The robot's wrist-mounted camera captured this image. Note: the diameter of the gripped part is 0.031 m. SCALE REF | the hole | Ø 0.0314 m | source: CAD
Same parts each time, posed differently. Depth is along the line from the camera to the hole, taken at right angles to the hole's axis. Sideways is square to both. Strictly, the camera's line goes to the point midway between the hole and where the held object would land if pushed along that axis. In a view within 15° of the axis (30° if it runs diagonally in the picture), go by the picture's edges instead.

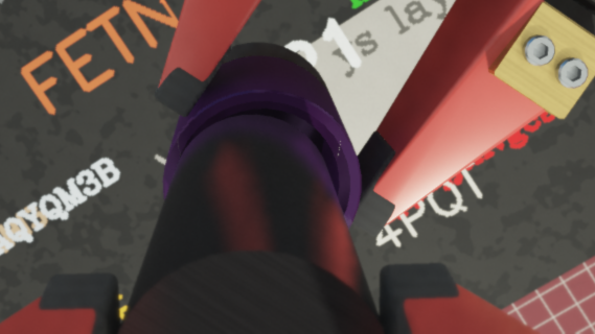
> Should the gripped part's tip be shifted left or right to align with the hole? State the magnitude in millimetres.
Right, 2.2 mm
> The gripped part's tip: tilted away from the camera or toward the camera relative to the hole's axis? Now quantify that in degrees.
Away, 4°
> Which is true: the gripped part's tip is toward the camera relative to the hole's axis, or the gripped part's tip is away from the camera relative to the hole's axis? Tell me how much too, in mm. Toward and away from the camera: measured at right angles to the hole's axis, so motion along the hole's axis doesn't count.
Toward, 0.6 mm
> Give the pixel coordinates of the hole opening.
(262, 186)
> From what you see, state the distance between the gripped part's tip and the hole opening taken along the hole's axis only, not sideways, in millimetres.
4.5 mm

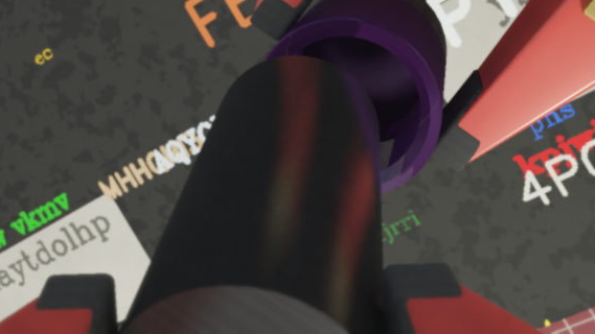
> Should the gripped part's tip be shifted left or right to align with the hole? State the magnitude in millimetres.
Right, 6.3 mm
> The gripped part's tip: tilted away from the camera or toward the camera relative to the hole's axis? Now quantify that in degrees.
Toward, 2°
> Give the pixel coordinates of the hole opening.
(344, 111)
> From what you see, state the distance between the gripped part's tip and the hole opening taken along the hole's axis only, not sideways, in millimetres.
17.3 mm

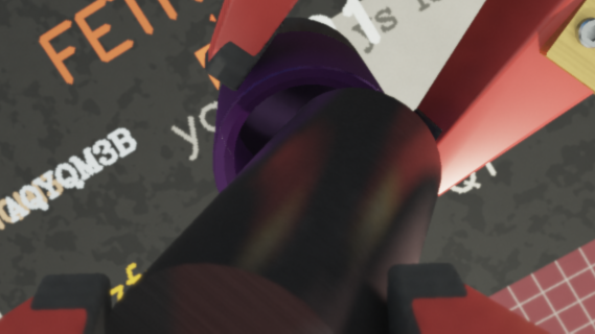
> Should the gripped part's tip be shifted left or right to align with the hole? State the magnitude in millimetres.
Left, 8.5 mm
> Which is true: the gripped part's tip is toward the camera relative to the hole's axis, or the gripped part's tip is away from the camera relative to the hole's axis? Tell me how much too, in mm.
0.0 mm
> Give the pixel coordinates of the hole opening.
(311, 161)
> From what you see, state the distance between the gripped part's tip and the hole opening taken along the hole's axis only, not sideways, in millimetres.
9.9 mm

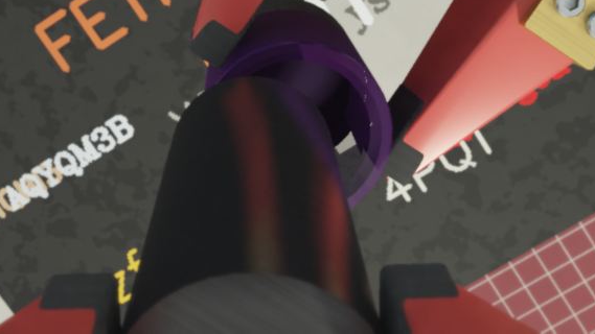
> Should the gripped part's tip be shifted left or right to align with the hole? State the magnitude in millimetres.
Right, 9.1 mm
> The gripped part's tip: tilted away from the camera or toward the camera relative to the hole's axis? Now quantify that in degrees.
Toward, 1°
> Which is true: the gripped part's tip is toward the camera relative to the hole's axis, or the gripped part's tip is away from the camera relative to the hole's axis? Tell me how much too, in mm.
Toward, 1.3 mm
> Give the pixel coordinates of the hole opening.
(295, 136)
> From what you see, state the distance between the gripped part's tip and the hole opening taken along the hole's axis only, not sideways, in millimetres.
9.8 mm

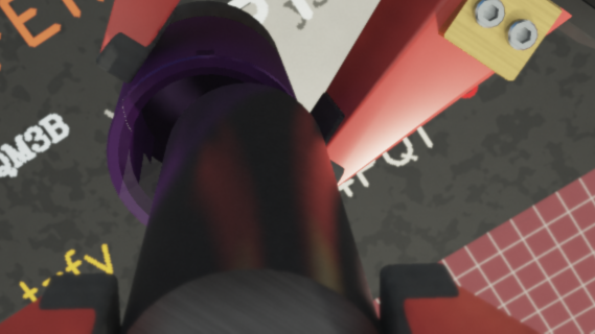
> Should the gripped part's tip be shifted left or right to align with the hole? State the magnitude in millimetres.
Left, 7.0 mm
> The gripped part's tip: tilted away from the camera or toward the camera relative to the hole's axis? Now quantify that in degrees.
Away, 2°
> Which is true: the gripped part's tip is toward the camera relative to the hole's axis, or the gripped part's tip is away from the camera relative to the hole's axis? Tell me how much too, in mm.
Away, 1.0 mm
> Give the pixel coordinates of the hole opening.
(209, 153)
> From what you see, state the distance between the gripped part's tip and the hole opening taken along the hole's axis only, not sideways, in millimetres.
2.7 mm

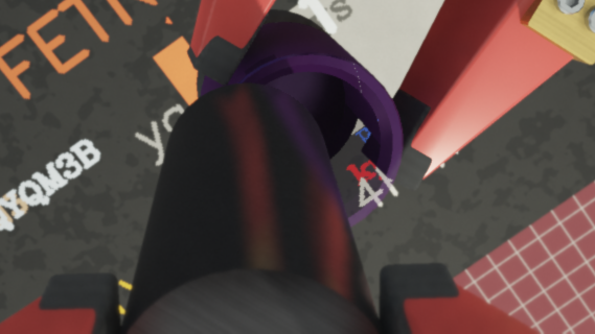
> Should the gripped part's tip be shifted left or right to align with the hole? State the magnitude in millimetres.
Right, 12.0 mm
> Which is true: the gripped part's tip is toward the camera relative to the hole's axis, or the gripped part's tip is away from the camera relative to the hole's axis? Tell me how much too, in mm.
Toward, 5.3 mm
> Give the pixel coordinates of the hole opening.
(307, 149)
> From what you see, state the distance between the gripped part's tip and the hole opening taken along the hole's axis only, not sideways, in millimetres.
5.8 mm

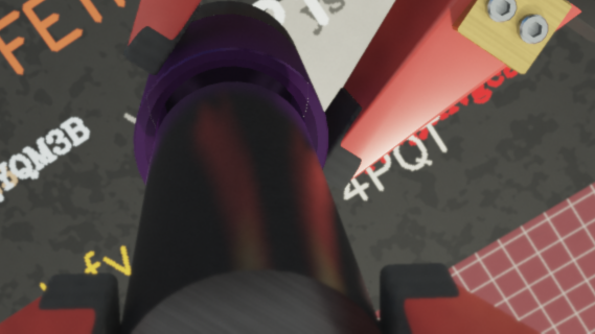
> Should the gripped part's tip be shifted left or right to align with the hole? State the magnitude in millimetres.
0.0 mm
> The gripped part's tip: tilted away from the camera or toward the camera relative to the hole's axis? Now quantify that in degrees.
0°
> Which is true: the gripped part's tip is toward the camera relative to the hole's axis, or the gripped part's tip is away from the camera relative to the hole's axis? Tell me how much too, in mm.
Toward, 0.1 mm
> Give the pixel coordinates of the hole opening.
(231, 143)
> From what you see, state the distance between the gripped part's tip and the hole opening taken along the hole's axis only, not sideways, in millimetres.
9.1 mm
